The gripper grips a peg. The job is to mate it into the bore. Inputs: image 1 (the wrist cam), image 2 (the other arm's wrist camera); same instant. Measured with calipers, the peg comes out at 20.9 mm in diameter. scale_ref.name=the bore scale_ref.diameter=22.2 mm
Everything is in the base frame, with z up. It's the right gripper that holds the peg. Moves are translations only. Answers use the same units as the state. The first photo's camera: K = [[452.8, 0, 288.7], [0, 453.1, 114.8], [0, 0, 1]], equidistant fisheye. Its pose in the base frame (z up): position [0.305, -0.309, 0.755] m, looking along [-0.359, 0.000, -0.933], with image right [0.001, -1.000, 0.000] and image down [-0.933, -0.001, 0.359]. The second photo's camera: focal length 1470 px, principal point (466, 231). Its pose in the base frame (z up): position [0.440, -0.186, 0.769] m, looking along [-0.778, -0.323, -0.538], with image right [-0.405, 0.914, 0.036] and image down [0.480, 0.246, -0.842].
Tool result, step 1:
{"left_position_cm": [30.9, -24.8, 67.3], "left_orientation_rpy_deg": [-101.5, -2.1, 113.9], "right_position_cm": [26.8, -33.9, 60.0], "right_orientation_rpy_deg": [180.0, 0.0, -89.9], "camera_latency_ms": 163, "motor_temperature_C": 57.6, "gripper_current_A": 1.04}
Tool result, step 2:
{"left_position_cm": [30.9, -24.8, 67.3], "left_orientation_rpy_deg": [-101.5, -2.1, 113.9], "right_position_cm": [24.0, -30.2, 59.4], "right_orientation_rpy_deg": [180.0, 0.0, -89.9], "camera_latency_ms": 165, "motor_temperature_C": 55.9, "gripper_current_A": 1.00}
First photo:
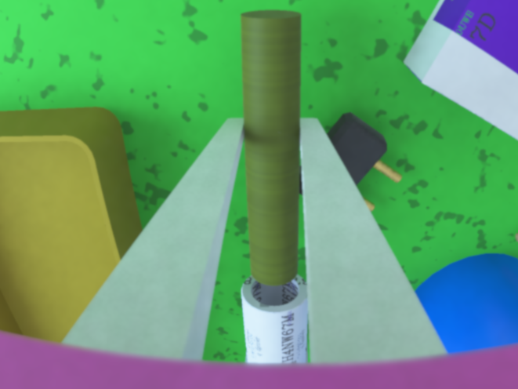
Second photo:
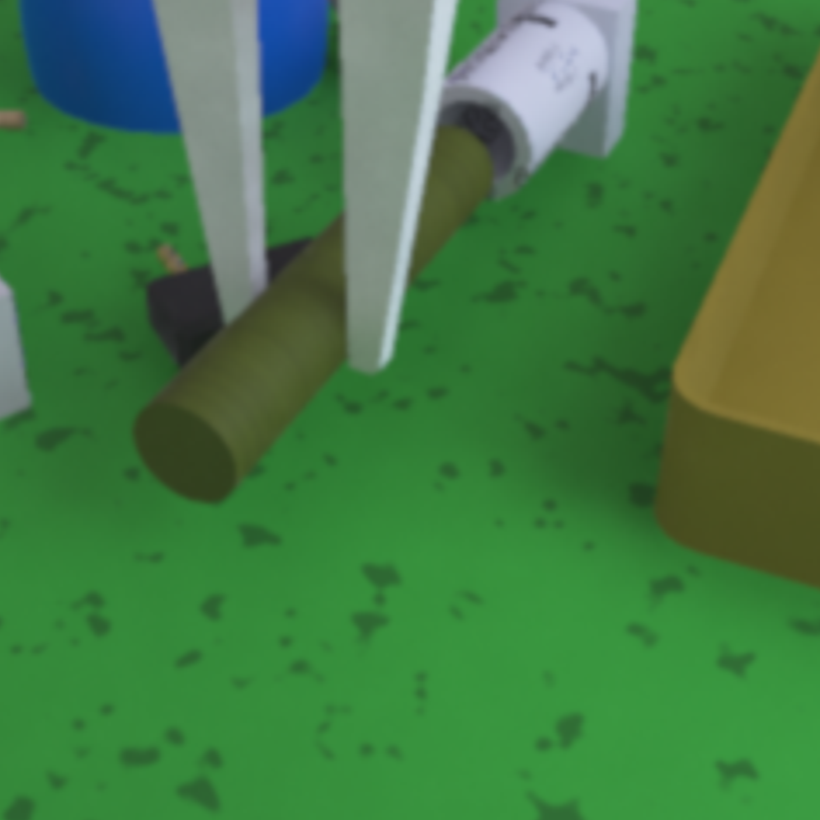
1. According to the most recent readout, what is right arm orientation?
[180.0, 0.0, -89.9]
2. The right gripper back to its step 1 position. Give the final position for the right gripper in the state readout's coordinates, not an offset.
[26.8, -33.9, 60.0]
